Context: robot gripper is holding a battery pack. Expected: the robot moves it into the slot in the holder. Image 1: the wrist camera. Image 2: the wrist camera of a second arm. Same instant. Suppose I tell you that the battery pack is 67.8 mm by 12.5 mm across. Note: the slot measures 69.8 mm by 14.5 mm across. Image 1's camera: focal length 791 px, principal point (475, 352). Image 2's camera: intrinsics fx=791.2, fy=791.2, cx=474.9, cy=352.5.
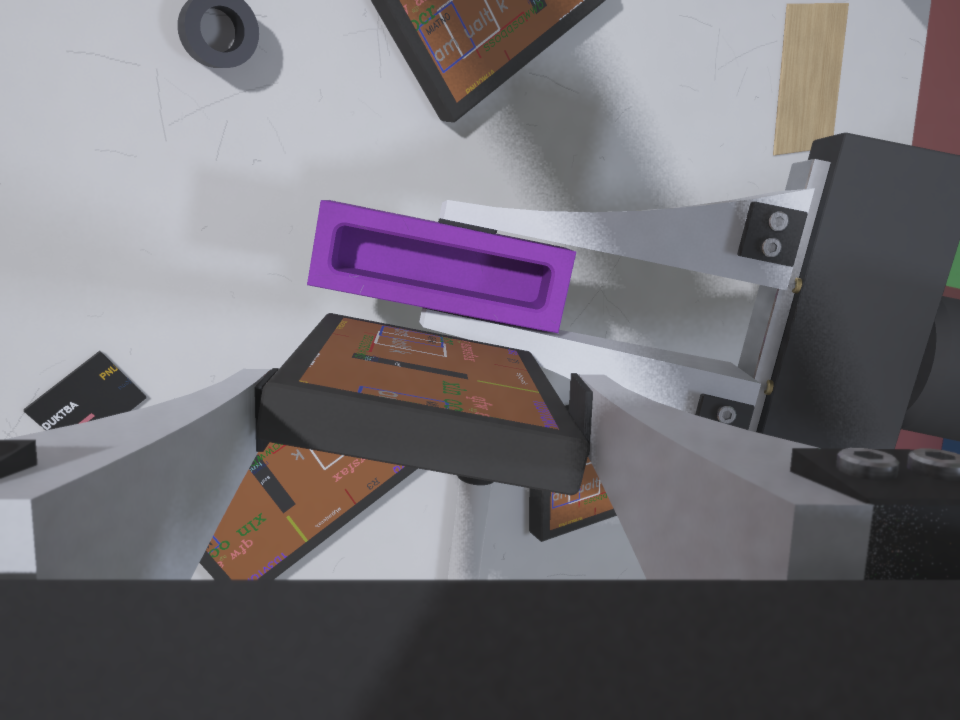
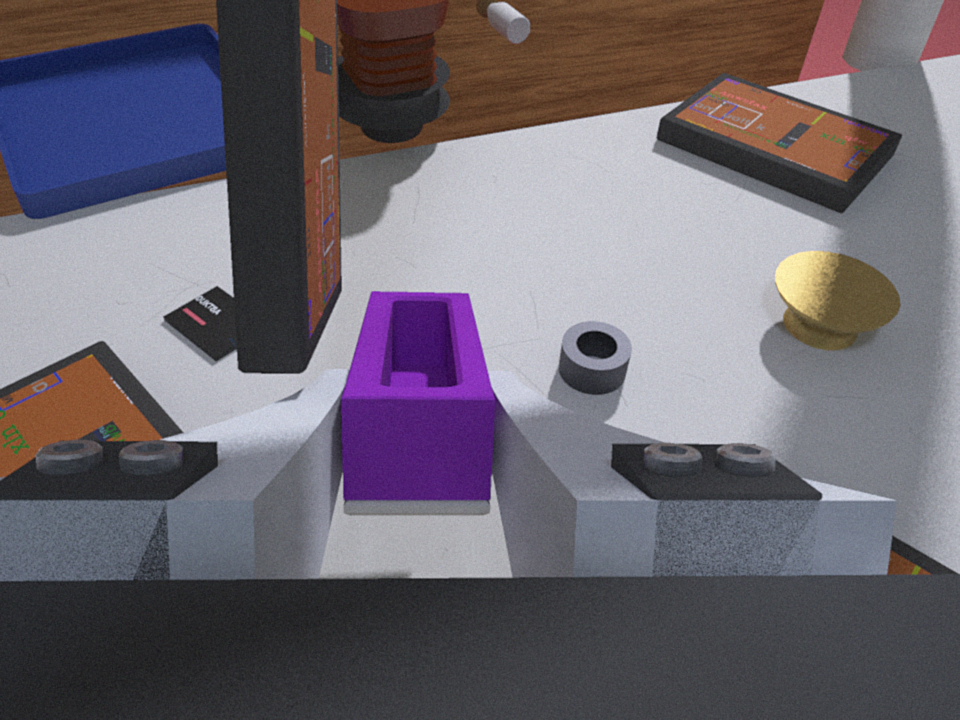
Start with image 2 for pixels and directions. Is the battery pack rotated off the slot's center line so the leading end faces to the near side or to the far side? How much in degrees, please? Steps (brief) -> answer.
If it were straight, the battery pack would be seen about 75° from end-on
It's seen about 75° from end-on
Its back end leans 75 - 75 = 0°
=> 0°
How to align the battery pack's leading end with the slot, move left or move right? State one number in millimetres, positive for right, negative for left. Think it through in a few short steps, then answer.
Leading end at (299, 325), slot at (419, 332)
Gap along the axis ≈ 1.4 mm
Pushed straight in, it lands at (299, 331)
Its miss has a component of 120.2 px left
Scale that way ≈ 4.51 px/mm
Offset = 120.2 / 4.51 = 26.7 mm
=> 26.7
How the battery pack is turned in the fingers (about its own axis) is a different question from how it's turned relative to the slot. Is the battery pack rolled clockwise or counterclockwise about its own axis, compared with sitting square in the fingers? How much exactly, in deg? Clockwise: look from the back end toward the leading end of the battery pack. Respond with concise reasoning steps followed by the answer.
Across its leading end, its midline runs from (273, 324) to (324, 325)
Square in the fingers, that would run from (273, 326) to (324, 324)
So it's rolled about 10° clockwise
=> 10° clockwise
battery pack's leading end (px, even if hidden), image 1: (427, 350)
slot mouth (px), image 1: (442, 268)
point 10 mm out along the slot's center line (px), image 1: (442, 271)
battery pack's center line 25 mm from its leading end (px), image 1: (426, 367)
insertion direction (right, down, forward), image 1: [-0.06, -0.20, 0.98]
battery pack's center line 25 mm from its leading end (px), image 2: (295, 212)
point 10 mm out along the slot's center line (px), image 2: (420, 289)
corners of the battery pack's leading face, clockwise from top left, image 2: (296, 291), (340, 291), (302, 374), (240, 373)
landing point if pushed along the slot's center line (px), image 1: (427, 349)
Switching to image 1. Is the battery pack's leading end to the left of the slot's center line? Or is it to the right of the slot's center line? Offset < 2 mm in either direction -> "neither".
left
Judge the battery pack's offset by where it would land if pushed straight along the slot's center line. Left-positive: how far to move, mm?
-5.2 mm
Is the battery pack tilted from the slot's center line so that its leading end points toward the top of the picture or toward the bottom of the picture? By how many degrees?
0°
